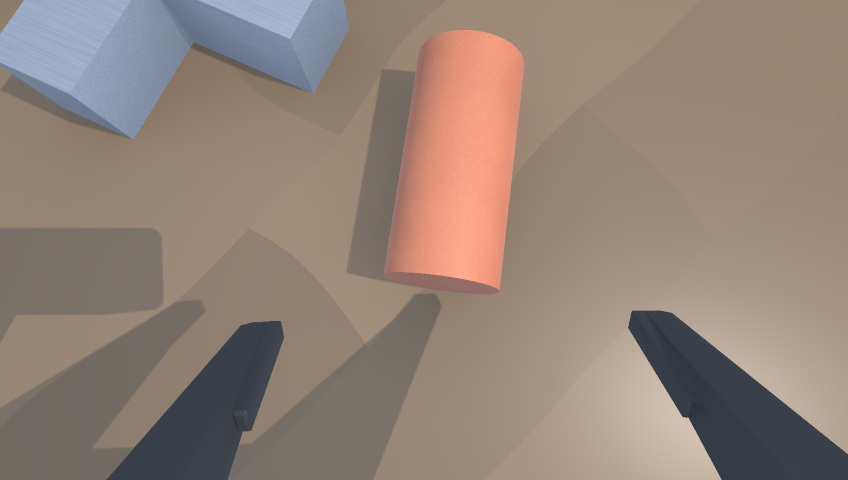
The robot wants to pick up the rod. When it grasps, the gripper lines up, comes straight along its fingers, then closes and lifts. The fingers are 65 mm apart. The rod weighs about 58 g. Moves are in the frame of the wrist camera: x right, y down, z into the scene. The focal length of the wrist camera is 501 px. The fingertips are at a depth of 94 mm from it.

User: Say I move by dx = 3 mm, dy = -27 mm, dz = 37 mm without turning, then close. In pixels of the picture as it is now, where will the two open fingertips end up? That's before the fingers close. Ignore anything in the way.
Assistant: (333, 199) and (581, 193)

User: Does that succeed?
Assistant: No.
